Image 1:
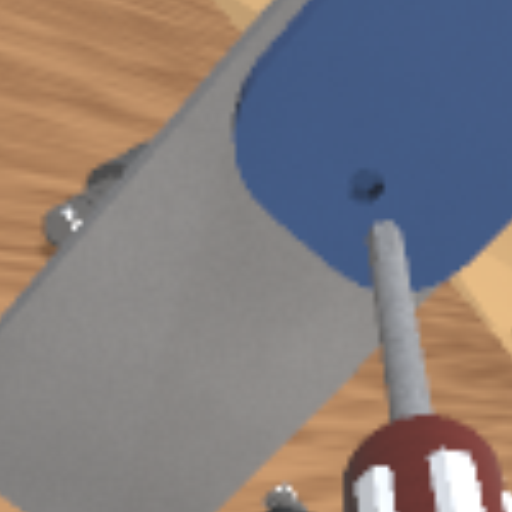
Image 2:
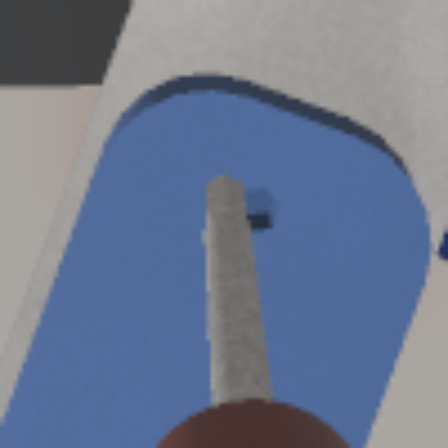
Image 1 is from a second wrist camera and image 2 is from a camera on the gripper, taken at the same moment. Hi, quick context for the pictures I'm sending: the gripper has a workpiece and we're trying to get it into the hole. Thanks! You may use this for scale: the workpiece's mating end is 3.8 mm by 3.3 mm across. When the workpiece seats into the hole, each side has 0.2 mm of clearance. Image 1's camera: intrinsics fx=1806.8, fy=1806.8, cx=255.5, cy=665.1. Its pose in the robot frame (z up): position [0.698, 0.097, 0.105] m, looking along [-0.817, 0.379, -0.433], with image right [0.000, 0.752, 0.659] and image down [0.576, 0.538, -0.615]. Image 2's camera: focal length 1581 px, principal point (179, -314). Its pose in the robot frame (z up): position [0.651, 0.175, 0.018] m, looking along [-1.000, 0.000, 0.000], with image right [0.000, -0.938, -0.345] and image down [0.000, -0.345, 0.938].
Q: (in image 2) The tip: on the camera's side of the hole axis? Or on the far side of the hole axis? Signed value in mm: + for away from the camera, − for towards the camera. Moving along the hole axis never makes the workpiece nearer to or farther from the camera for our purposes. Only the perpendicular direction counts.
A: -3

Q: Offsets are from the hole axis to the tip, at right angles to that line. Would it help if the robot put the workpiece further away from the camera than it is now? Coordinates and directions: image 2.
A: Yes

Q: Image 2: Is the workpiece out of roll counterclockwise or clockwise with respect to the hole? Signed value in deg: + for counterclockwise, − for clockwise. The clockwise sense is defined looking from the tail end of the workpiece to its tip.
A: 20

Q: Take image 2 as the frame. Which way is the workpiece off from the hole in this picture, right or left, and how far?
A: Left, 3 mm

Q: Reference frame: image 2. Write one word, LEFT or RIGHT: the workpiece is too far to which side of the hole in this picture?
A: LEFT

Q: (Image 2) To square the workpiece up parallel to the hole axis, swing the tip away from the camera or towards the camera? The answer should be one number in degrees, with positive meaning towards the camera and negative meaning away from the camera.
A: 0
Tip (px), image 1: (383, 235)
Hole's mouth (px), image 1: (365, 186)
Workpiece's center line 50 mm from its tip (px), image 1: (417, 460)
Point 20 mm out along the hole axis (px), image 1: (375, 259)
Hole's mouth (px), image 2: (257, 210)
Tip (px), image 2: (224, 193)
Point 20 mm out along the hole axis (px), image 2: (270, 295)
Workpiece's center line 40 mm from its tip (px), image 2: (242, 400)
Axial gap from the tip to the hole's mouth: 4 mm
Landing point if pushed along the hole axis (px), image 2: (222, 178)
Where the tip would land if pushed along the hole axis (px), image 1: (381, 220)
